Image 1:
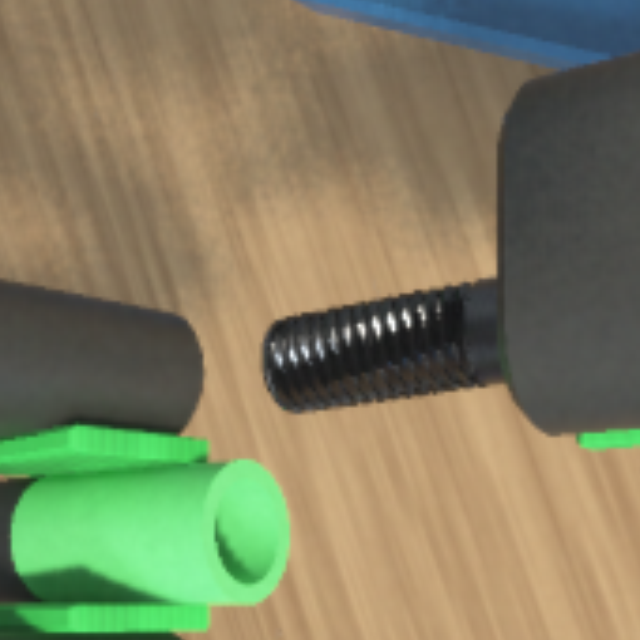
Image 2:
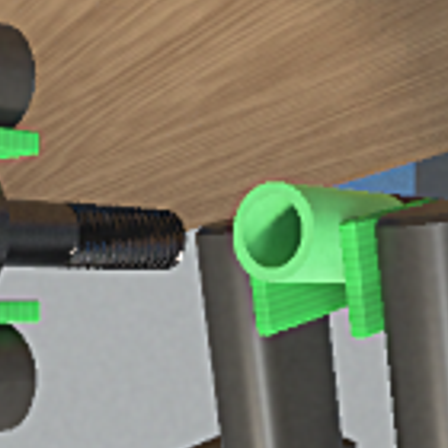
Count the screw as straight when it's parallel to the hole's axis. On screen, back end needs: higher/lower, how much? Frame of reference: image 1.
Lower, 1.6°

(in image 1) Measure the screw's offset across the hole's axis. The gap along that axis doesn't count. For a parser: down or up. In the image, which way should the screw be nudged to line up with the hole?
down
